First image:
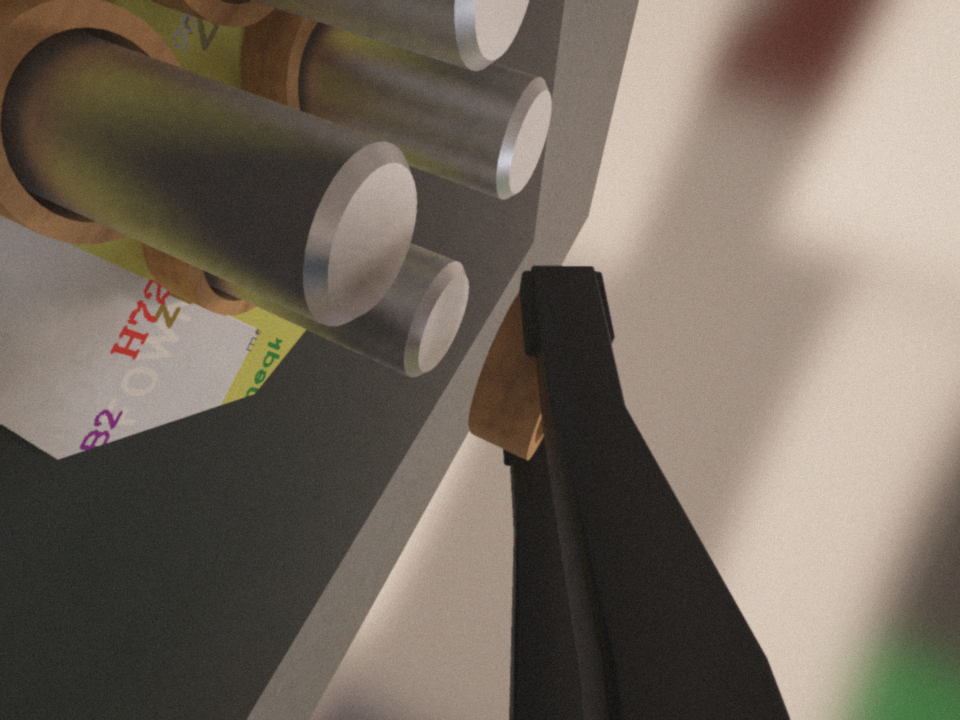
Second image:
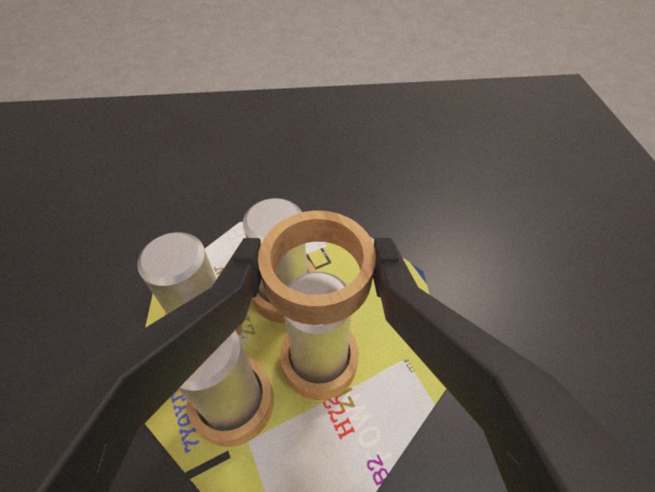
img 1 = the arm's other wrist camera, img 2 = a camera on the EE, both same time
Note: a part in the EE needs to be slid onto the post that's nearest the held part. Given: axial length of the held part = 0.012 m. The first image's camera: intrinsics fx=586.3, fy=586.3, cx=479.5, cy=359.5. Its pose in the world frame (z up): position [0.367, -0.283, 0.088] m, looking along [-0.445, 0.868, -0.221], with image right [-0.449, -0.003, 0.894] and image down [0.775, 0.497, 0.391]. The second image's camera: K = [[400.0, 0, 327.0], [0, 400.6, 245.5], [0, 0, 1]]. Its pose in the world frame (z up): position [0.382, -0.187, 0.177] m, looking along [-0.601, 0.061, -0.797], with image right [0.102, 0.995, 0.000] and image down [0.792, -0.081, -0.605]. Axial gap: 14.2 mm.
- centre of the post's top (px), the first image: (444, 324)
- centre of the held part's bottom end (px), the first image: (508, 352)
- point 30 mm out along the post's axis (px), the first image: (583, 383)
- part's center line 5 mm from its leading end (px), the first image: (531, 361)
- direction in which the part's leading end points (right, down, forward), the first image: [-0.89, -0.39, 0.22]
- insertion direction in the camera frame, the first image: [-0.89, -0.39, 0.22]
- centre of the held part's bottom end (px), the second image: (317, 275)
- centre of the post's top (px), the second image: (317, 298)
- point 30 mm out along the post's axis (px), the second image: (315, 247)
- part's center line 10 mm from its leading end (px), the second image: (317, 258)
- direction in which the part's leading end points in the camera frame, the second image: [0.00, 0.60, 0.80]
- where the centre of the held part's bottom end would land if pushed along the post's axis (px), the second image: (318, 297)
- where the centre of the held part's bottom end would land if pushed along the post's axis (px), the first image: (445, 324)
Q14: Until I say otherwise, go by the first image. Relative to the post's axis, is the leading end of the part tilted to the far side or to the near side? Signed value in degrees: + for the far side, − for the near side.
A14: 0
